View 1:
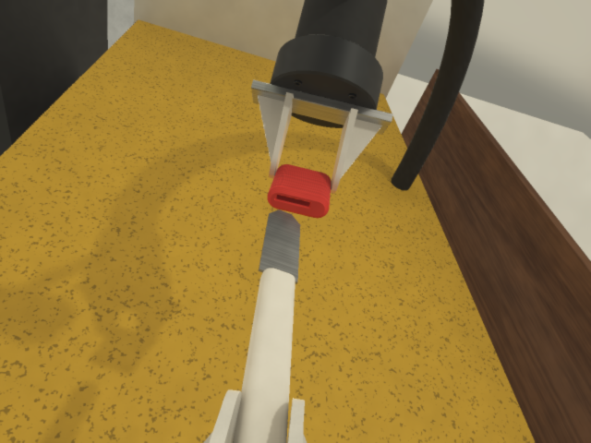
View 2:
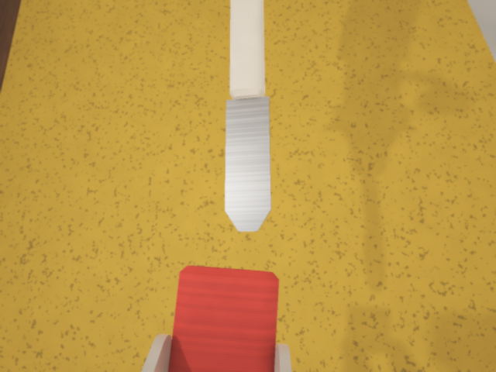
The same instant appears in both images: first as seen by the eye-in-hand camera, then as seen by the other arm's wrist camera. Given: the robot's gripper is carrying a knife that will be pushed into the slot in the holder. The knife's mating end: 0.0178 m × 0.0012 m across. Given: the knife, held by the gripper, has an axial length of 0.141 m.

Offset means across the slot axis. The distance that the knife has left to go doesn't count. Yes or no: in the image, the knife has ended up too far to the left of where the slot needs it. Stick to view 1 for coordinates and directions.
Yes

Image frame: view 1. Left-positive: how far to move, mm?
-2.6 mm

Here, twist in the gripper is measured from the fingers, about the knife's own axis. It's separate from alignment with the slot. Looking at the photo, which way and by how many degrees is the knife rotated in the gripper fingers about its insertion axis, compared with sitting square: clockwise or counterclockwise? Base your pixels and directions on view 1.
clockwise, 18°

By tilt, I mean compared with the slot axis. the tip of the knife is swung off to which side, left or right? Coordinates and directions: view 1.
left

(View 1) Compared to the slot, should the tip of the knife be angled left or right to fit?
Right.

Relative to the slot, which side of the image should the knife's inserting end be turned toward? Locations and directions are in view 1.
Right

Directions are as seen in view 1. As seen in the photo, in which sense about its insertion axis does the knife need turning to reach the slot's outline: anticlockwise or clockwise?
anticlockwise
